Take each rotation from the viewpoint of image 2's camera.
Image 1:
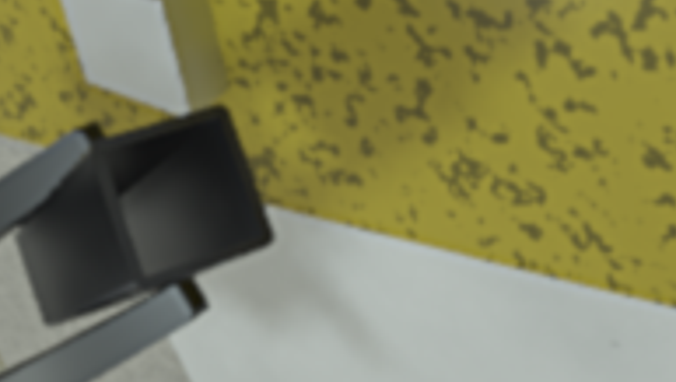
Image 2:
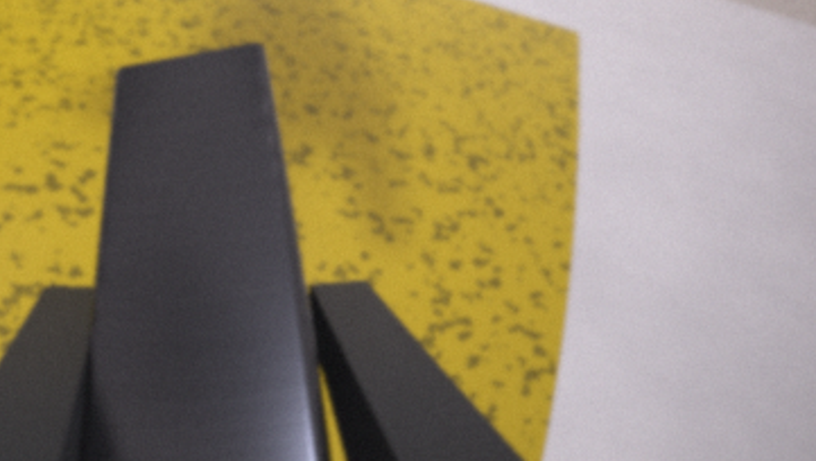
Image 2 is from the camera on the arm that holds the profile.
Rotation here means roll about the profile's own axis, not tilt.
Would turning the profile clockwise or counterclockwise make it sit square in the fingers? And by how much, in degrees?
clockwise, 13°

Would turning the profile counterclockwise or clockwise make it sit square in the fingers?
clockwise
